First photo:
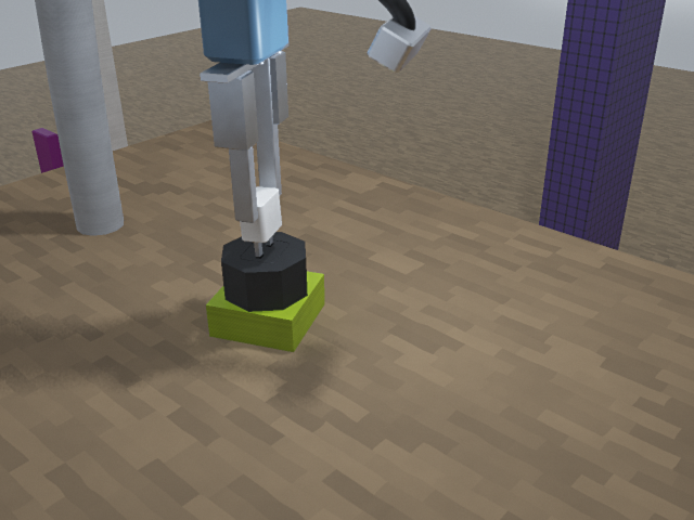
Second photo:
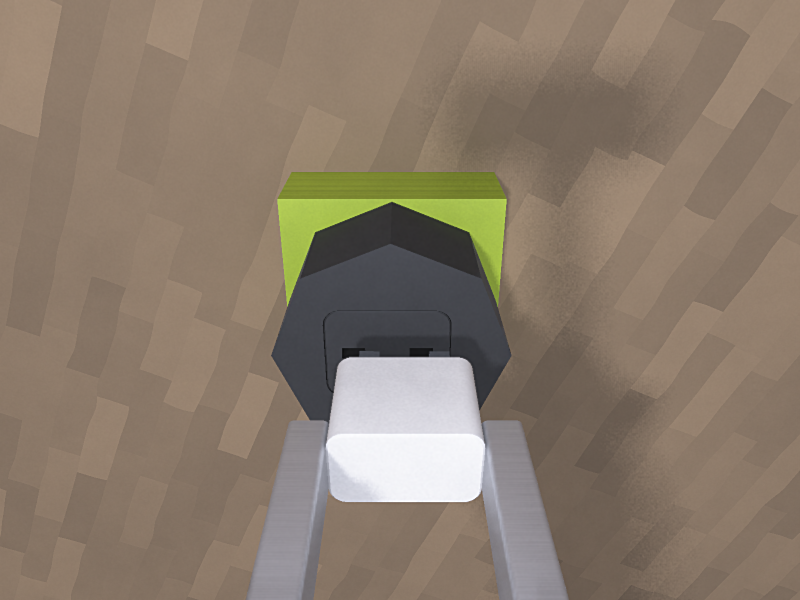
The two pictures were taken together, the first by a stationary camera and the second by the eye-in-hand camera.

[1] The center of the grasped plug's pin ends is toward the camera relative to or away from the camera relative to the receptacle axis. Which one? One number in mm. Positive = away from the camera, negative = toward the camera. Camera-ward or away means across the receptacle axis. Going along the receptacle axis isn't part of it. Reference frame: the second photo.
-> -2.4

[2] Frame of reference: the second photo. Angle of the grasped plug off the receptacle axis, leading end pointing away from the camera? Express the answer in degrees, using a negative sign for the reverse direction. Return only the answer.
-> -2

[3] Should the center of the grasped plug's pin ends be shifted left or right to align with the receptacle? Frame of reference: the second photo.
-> left

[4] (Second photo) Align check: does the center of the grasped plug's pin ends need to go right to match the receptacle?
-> no

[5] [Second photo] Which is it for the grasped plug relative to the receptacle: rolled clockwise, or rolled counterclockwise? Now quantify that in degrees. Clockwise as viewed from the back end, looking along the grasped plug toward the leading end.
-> 0°
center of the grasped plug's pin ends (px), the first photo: [264, 249]
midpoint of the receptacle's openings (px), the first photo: [264, 250]
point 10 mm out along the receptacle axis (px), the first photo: [264, 240]
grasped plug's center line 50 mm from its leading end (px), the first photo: [258, 196]
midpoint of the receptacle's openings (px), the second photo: [387, 354]
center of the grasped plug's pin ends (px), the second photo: [404, 355]
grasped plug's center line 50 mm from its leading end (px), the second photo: [405, 470]
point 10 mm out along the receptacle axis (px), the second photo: [386, 372]
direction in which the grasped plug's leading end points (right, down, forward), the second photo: [0.00, -0.50, 0.87]
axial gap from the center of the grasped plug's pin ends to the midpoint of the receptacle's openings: 4.1 mm
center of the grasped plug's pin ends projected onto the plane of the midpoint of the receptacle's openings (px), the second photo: [404, 348]
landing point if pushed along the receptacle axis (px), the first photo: [264, 253]

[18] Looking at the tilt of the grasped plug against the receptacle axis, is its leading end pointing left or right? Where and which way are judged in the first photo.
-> right

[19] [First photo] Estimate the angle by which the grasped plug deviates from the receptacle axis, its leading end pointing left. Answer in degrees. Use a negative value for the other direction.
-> -2

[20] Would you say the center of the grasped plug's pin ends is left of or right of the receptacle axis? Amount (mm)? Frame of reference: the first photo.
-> left, 0.2 mm
